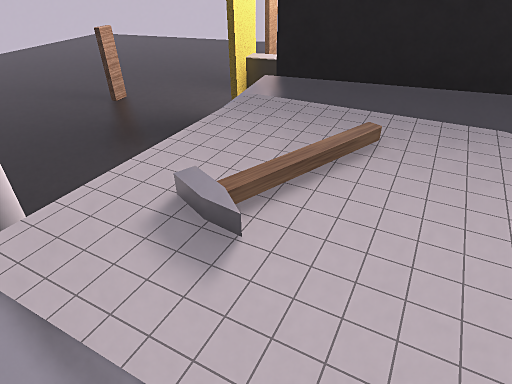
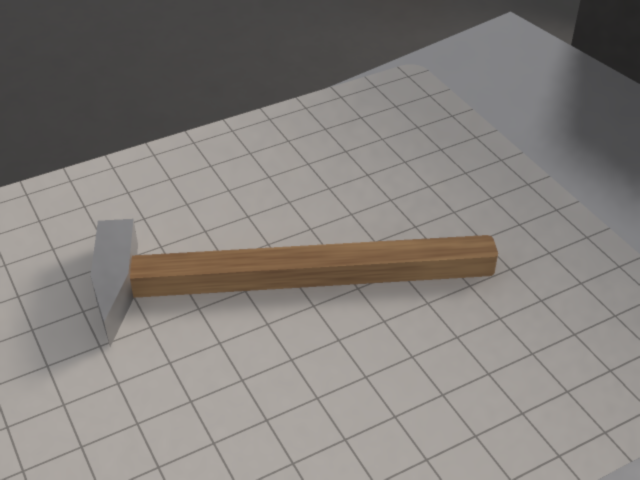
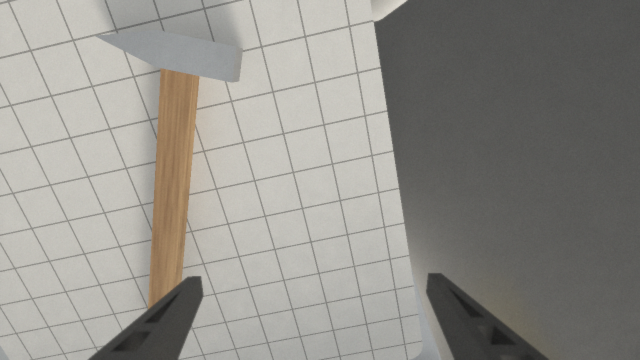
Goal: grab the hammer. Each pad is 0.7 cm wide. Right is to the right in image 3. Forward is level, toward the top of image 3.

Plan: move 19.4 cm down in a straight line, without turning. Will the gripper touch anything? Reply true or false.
true
